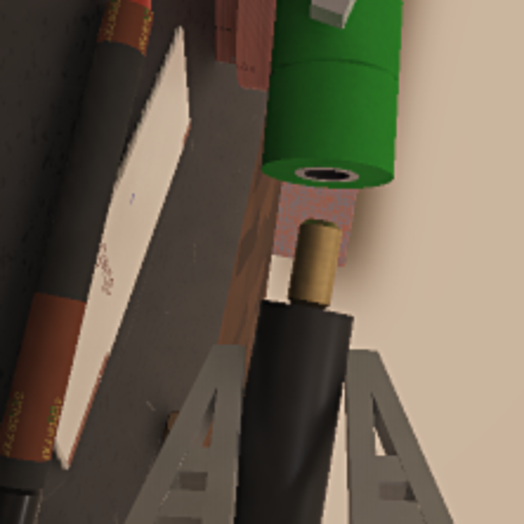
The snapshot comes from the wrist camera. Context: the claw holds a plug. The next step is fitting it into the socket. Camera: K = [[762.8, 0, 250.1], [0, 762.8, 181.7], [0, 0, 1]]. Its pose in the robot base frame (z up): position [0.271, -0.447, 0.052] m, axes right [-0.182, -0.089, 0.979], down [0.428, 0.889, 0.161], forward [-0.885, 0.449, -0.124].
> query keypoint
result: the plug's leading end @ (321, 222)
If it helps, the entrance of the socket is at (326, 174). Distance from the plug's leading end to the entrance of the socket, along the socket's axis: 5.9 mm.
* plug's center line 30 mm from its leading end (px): (280, 465)
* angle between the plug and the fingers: 38°
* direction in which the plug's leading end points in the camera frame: [0.18, -0.97, 0.18]
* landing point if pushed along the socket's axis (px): (325, 176)
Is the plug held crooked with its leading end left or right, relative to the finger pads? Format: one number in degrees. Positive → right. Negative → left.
+8
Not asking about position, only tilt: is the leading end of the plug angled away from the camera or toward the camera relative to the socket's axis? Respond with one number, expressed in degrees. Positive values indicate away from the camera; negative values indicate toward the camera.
-1
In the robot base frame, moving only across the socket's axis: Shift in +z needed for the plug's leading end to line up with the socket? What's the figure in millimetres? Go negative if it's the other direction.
+0.2
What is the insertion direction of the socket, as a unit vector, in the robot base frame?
[-0.61, -0.78, -0.09]
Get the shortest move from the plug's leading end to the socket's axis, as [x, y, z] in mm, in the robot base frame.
[1.0, -0.8, 0.2]
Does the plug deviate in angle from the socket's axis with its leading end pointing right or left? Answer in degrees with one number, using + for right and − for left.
+5
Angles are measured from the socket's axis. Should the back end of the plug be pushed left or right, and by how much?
Right, 5°
